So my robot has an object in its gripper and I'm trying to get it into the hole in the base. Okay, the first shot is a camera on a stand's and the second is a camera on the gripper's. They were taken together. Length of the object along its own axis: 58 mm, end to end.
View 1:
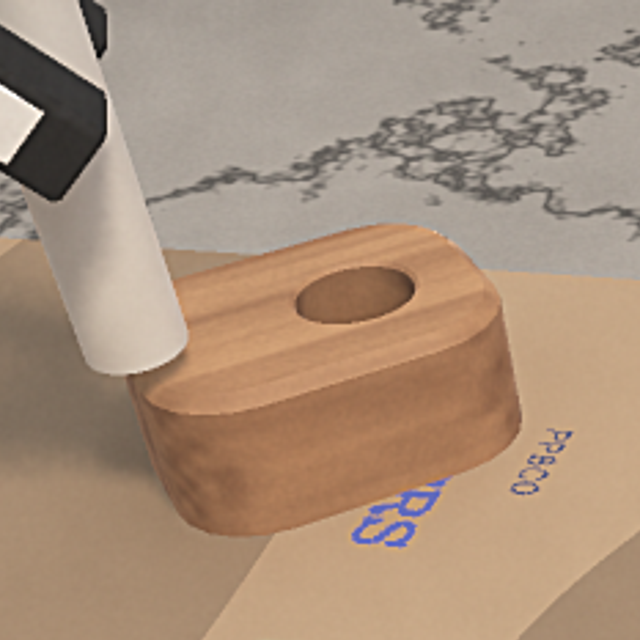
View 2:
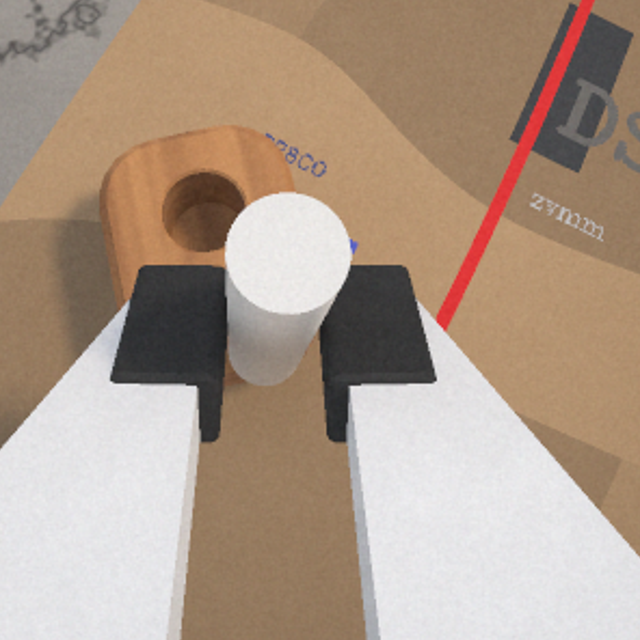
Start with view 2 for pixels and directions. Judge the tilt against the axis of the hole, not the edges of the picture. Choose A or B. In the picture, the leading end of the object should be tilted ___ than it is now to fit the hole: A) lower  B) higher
A

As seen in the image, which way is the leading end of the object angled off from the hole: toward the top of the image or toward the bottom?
top

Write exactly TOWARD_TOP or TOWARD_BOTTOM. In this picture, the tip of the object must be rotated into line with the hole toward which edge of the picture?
TOWARD_BOTTOM

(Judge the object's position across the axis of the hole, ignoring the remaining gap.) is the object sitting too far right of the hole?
yes

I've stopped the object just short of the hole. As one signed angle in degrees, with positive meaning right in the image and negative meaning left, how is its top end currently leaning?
2°

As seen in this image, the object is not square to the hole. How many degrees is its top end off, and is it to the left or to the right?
2 degrees, to the right

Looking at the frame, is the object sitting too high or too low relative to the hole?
Too low
